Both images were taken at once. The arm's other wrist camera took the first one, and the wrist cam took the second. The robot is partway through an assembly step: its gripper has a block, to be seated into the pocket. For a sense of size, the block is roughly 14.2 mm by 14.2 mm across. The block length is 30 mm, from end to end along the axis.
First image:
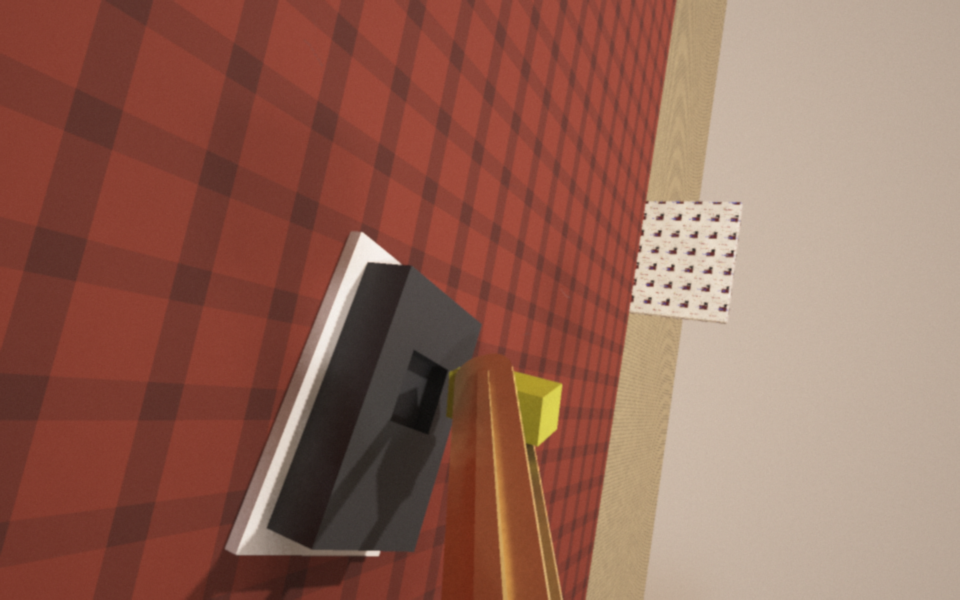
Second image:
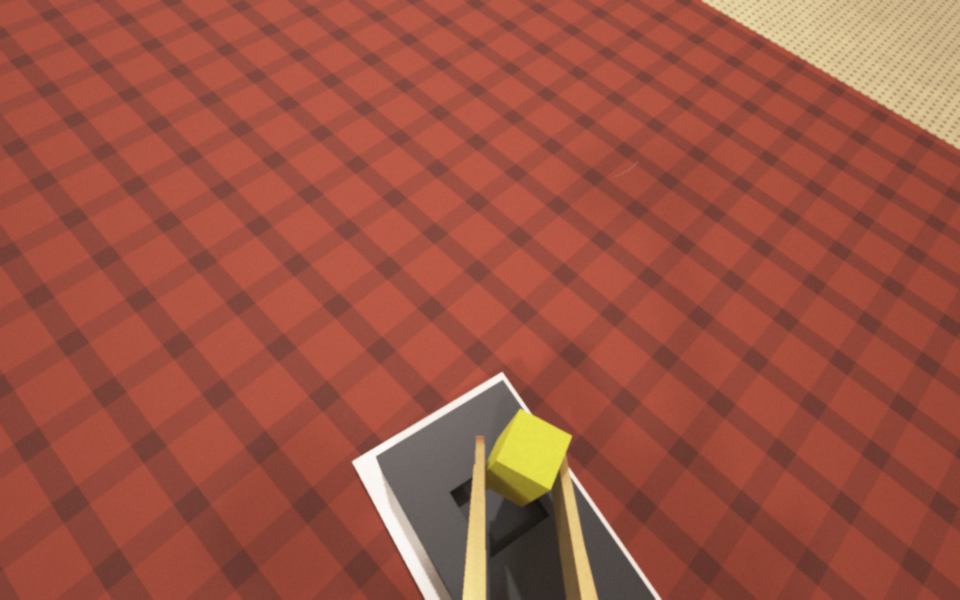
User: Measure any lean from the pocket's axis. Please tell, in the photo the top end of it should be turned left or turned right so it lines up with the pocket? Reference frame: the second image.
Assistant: left
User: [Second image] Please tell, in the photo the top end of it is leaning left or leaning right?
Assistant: right
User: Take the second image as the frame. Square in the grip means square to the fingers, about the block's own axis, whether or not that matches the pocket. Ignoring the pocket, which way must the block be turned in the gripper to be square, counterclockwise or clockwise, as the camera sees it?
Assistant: It must be turned counterclockwise in the gripper.
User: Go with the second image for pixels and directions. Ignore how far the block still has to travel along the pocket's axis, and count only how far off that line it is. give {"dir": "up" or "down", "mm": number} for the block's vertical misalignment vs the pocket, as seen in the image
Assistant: {"dir": "up", "mm": 7}
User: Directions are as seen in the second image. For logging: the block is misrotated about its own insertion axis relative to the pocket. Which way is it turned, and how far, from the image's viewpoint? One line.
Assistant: counterclockwise 31 degrees
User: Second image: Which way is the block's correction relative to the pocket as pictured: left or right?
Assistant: Left
